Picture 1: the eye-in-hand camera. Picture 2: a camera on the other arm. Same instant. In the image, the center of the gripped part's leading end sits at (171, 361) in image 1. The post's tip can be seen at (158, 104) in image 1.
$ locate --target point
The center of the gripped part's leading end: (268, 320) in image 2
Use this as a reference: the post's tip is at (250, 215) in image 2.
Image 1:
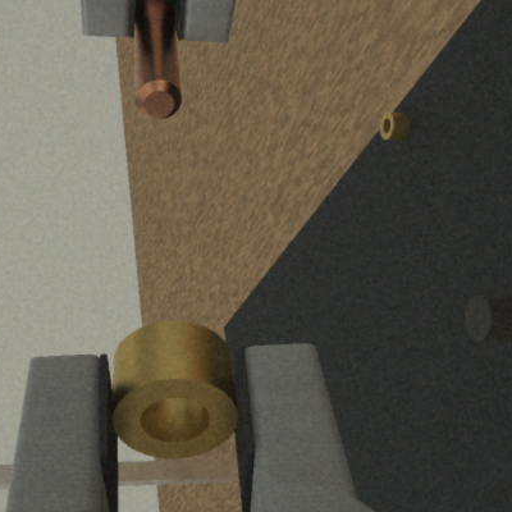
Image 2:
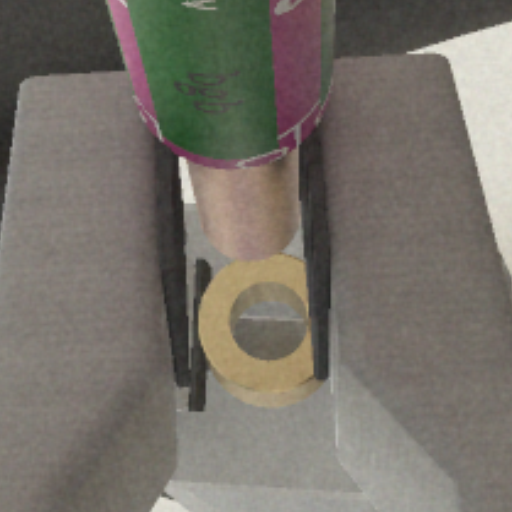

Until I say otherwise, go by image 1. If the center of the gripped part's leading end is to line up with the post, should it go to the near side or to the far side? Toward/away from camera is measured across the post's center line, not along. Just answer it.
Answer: Near side

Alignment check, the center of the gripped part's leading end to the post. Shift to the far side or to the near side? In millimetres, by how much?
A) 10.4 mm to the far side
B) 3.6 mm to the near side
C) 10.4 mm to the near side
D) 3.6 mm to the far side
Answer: B

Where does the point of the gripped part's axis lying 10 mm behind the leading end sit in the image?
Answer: (174, 415)

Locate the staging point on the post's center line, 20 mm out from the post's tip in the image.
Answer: (162, 165)

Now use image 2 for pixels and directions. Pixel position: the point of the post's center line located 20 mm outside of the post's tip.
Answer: (257, 268)

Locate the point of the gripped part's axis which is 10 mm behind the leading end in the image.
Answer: (270, 337)

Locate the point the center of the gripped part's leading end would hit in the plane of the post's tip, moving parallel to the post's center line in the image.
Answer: (251, 174)

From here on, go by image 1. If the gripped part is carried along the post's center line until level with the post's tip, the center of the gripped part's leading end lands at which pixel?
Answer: (158, 120)

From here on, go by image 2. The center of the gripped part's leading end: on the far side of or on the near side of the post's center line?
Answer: Far side

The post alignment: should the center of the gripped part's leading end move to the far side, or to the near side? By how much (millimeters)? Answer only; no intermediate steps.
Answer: 3.6 mm to the near side
